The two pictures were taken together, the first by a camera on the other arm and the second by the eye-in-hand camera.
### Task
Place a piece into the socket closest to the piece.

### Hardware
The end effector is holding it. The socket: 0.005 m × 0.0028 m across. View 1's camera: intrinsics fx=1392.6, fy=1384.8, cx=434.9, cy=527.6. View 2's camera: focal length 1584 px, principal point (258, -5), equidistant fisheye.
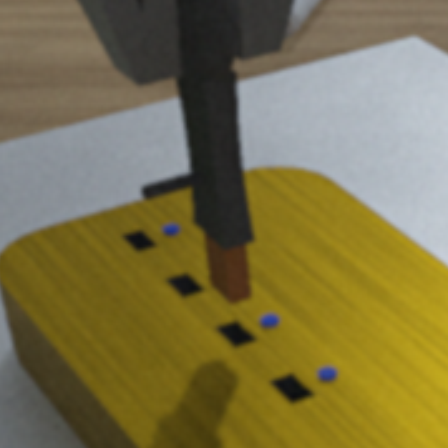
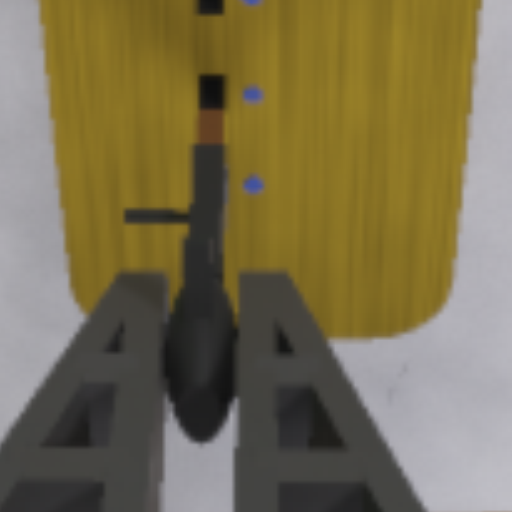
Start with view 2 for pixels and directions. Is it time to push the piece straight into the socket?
Yes. It's lined up and straight, so slide it straight in.

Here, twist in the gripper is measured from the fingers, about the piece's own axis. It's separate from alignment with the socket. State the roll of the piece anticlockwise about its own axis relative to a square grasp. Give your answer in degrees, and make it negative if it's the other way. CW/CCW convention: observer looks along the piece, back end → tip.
0
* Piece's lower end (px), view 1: (231, 292)
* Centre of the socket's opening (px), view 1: (235, 333)
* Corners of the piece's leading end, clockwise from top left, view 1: (210, 286), (231, 279), (252, 298), (230, 305)
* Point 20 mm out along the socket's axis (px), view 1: (215, 164)
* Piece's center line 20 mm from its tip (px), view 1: (209, 114)
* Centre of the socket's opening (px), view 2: (212, 93)
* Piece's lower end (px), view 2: (211, 125)
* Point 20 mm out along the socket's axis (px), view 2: (207, 223)
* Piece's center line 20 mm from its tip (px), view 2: (205, 262)
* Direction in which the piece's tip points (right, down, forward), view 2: [0.00, -0.57, 0.82]
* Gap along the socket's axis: 5.3 mm
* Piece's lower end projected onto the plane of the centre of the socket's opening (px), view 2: (212, 93)
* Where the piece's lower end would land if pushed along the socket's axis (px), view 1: (236, 334)
